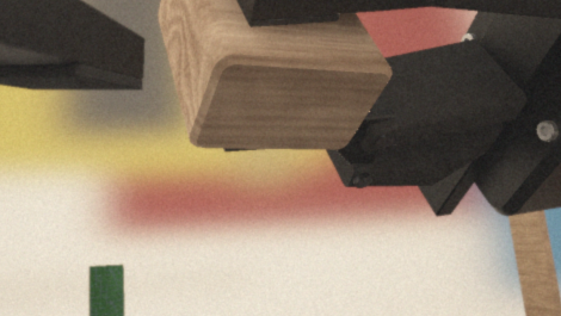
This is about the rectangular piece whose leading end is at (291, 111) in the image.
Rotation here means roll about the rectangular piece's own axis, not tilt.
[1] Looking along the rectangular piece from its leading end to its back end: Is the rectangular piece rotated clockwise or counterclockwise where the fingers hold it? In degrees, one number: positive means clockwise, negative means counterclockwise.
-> 9
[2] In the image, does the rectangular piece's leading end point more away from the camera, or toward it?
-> Toward
